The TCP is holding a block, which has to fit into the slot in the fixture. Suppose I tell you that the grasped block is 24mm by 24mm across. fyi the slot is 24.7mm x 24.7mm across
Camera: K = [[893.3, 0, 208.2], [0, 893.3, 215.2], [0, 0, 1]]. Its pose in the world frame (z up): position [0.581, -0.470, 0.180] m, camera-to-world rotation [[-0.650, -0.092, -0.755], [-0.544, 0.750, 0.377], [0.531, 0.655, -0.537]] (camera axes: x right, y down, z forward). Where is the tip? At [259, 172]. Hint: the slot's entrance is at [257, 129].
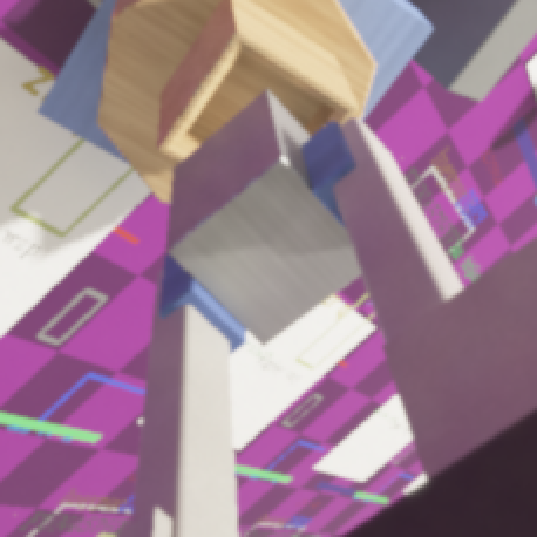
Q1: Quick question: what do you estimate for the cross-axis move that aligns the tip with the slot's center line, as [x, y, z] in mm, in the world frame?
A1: [-0.8, -0.6, 0.6]
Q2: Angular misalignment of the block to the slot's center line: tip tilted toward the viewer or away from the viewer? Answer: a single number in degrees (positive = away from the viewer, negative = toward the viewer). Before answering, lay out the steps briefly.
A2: Tip at [259, 172]
30 mm back along its center line: [269, 238]
If it were straight, that would be at [272, 247]
The difference has a component of 9.5 px toward the viewer
At about 5.26 px/mm, that's 9.5 / 5.26 = 1.8 mm
Its back end leans asin(1.8 / 30) = 3° that way, so its tip points away from the viewer
Answer: 3
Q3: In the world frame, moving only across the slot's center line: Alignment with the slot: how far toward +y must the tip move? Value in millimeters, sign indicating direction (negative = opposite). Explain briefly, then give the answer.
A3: Move to the right ≈ 1.2 mm, along [-0.57, -0.69, 0.44]
Move away from the viewer ≈ 0.3 mm, along [-0.55, 0.72, 0.42]
y: 1.2 × -0.69 + 0.3 × 0.72 = -0.6 mm
Answer: -0.6
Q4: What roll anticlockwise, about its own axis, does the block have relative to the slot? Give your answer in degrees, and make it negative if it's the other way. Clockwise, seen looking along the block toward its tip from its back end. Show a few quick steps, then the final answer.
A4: Across its tip, its midline runs from [213, 209] to [307, 133]
Matched to the slot, that would run from [225, 218] to [295, 122]
So it's rolled about 15° clockwise
Answer: -15
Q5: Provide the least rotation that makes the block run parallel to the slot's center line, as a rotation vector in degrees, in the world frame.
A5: [-2, -3, 1]
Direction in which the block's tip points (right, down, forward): [0.00, -0.41, 0.91]
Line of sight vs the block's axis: 22 deg
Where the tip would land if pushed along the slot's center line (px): [252, 129]
